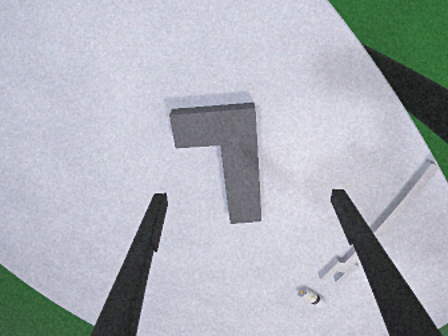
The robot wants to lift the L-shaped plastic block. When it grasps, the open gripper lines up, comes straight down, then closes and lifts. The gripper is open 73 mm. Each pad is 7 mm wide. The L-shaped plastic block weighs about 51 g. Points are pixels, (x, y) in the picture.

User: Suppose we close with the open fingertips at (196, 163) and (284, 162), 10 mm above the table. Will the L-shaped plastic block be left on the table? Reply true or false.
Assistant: false
